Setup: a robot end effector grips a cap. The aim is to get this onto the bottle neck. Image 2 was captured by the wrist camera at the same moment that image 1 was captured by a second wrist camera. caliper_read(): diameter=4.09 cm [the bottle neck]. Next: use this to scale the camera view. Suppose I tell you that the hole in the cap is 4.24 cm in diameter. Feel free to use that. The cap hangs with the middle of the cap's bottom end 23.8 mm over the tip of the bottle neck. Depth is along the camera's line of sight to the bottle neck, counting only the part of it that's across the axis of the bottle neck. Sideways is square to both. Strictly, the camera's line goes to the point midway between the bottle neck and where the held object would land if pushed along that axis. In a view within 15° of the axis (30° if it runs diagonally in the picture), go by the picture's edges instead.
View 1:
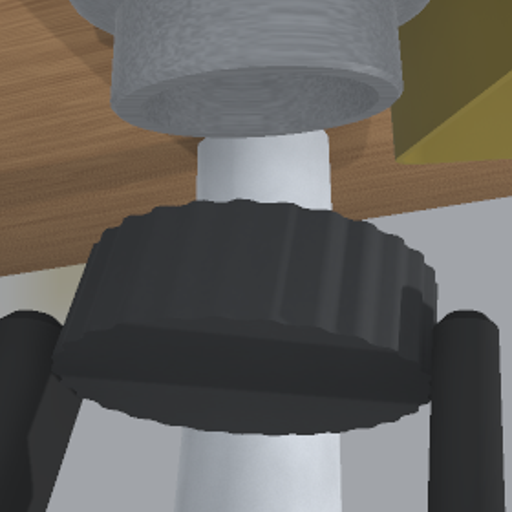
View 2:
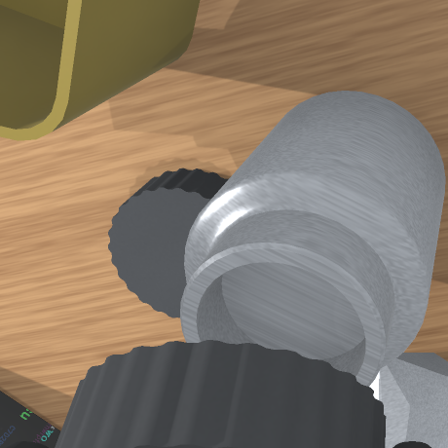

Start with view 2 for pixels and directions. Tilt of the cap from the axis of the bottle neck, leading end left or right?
Left

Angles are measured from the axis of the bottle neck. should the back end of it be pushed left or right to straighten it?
left

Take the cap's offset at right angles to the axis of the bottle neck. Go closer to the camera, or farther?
Farther.

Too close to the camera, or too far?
Too close.

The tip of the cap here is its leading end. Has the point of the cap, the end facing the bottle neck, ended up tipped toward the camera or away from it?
Toward the camera

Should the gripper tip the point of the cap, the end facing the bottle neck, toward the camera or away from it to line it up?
Away from it
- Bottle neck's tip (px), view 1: (264, 107)
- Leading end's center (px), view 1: (269, 282)
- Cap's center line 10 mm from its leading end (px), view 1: (255, 359)
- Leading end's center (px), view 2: (236, 414)
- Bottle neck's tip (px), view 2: (280, 336)
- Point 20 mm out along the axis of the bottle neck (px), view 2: (243, 415)
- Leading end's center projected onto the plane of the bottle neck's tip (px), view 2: (282, 319)
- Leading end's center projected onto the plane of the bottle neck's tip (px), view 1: (266, 114)

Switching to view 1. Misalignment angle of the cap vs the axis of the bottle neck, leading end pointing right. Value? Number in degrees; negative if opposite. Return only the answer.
11

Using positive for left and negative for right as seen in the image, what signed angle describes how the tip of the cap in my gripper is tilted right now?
-11°

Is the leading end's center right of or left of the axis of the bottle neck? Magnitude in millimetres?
Right, 0.3 mm
